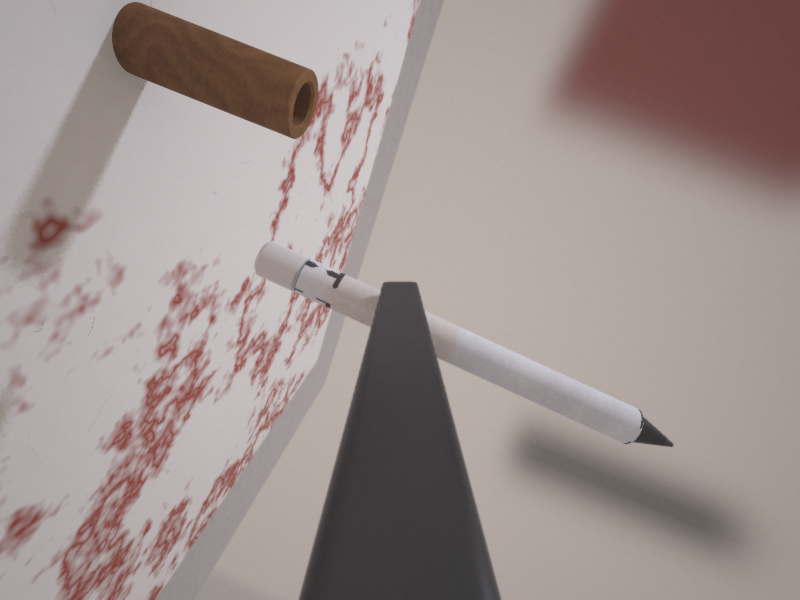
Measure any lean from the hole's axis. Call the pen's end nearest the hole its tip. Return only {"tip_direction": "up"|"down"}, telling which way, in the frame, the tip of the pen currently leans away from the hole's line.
{"tip_direction": "up"}

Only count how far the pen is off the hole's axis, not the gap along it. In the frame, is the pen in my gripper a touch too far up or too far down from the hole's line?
down

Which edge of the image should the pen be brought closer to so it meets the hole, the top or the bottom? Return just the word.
top

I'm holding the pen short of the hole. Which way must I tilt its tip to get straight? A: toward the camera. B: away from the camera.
B
